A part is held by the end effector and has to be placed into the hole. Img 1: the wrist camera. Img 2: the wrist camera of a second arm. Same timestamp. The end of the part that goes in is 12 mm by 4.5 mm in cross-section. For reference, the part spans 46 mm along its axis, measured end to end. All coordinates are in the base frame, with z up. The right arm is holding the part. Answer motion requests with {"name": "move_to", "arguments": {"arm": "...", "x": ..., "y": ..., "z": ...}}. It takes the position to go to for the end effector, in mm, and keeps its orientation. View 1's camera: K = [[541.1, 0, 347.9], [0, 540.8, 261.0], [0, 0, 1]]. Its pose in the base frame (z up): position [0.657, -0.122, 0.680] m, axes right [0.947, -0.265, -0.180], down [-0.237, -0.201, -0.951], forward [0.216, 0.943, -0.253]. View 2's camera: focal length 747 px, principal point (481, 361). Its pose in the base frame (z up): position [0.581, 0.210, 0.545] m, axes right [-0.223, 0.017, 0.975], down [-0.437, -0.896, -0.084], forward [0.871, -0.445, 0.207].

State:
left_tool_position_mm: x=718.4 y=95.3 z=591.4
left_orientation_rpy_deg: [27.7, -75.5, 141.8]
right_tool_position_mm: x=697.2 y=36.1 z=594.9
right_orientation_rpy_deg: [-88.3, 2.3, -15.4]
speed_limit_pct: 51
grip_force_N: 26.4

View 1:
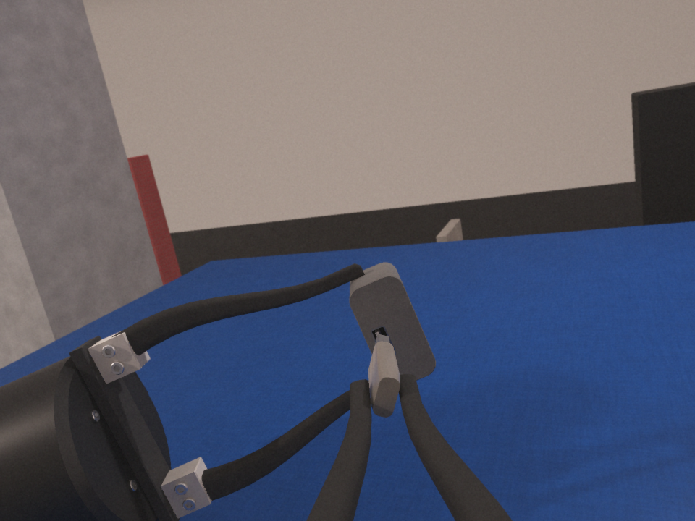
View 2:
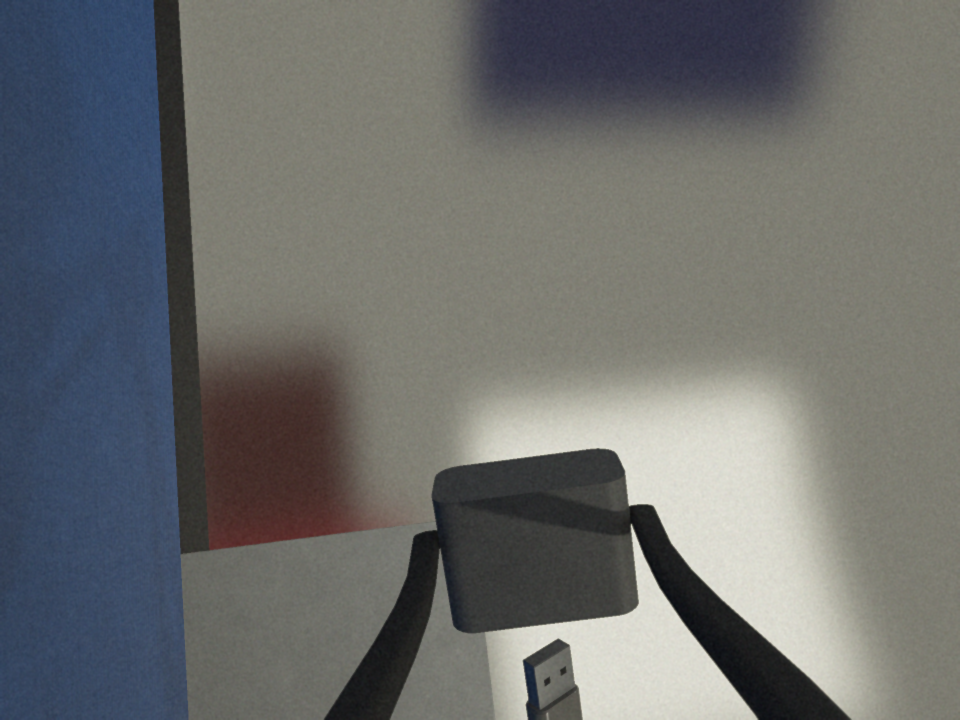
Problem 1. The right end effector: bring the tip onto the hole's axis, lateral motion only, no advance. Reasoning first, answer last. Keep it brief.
Now at x=697.2 y=36.1 z=594.9
Move by x=1.9 y=-0.6 z=-0.8
x: 697.2 + 1.9 = 699.1
y: 36.1 - 0.6 = 35.5
z: 594.9 - 0.8 = 594.1
Answer: {"name": "move_to", "arguments": {"arm": "right", "x": 699.1, "y": 35.5, "z": 594.1}}
